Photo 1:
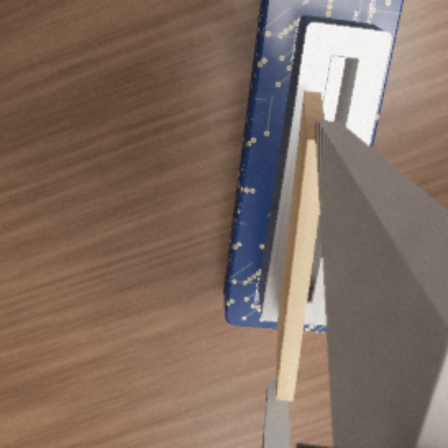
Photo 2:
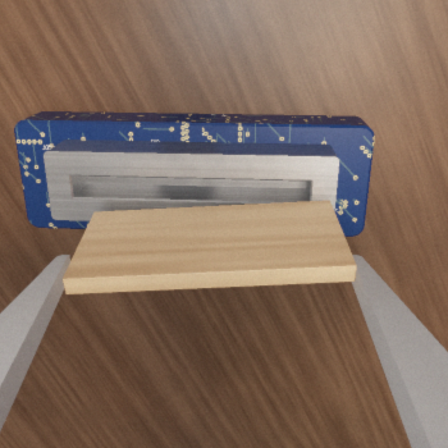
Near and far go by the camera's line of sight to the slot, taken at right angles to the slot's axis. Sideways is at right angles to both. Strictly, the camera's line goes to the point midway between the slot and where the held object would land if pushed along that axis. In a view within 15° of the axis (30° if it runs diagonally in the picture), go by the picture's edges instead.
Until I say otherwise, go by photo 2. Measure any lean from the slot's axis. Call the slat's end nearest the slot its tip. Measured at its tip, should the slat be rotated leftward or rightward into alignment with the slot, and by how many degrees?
Rightward, 5°
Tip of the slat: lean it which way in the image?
Right
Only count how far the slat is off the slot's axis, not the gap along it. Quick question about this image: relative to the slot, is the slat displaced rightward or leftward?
It's displaced rightward.
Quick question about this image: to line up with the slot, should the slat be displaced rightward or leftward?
It should be displaced leftward.
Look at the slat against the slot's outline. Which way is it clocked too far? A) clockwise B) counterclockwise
B
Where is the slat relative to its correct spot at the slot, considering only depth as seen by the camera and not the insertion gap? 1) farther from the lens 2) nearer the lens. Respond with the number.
1
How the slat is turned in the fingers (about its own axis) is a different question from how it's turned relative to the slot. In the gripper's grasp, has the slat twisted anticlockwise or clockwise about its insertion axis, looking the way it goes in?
Anticlockwise
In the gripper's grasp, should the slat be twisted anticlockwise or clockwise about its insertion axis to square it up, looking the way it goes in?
Clockwise
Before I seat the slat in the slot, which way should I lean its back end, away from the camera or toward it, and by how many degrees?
Toward the camera, by 4 degrees.
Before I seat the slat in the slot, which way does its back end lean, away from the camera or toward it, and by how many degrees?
Away from the camera, by 4 degrees.
